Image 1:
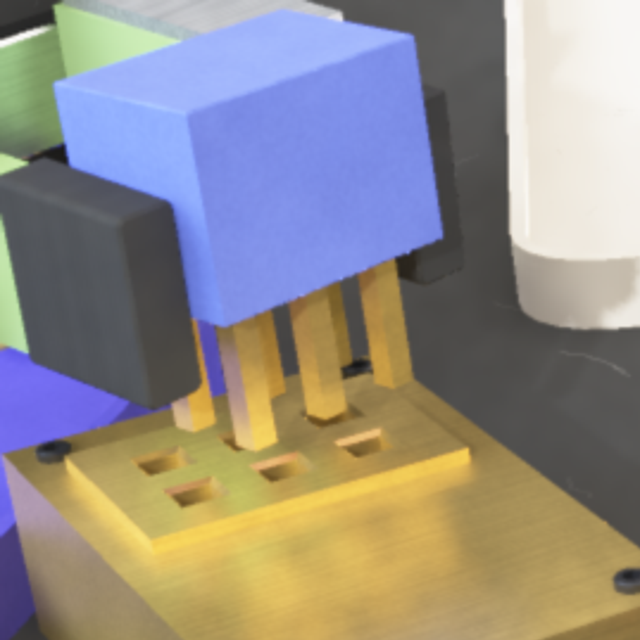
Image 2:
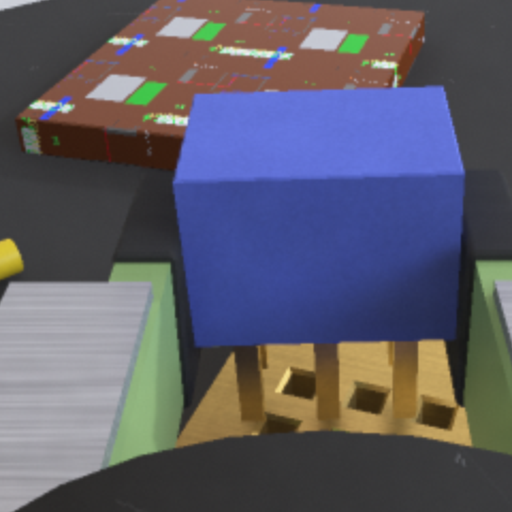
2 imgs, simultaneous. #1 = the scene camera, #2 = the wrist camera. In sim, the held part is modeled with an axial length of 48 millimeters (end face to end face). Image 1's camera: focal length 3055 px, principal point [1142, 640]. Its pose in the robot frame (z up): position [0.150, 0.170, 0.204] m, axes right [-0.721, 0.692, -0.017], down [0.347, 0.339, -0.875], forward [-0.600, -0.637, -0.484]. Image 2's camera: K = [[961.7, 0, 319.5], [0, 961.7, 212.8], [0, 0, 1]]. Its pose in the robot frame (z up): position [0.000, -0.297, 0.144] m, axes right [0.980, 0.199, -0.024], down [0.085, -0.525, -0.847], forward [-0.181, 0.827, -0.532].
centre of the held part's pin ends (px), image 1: [296, 402]
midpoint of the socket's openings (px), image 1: [266, 451]
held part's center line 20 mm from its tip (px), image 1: [272, 262]
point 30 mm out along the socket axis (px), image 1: [230, 243]
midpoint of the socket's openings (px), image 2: [356, 421]
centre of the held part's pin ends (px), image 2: [328, 385]
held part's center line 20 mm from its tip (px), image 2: [324, 289]
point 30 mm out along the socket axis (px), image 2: [355, 274]
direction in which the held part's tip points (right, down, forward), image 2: [0.03, 0.83, 0.55]
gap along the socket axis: 6.1 mm
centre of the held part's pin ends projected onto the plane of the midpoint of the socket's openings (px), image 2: [329, 412]
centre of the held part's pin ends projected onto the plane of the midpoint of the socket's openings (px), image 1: [303, 443]
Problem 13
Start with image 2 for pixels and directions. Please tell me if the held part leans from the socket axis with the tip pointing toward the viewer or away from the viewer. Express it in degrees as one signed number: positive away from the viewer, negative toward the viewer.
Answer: 1
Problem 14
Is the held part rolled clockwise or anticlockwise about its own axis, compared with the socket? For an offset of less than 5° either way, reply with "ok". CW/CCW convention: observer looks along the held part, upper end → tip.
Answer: anticlockwise
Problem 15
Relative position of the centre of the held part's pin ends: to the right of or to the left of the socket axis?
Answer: left
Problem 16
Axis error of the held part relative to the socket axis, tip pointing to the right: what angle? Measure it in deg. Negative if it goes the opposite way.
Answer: 1
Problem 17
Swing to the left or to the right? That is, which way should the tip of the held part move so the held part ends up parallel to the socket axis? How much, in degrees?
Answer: 1° left
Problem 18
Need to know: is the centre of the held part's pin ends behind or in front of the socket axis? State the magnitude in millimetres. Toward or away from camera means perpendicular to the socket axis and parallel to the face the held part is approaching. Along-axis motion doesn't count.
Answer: 2.2 mm behind
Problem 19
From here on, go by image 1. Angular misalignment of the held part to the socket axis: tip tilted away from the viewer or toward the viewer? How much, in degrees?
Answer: 1° toward
